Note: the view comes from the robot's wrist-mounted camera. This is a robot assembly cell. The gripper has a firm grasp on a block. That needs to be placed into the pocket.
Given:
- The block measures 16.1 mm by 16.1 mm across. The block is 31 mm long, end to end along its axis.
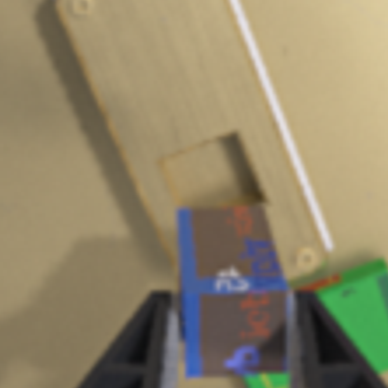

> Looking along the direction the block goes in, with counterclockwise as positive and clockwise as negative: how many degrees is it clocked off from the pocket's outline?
-21°
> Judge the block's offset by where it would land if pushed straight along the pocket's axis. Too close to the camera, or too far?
Too close.
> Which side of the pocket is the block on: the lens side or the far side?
the lens side
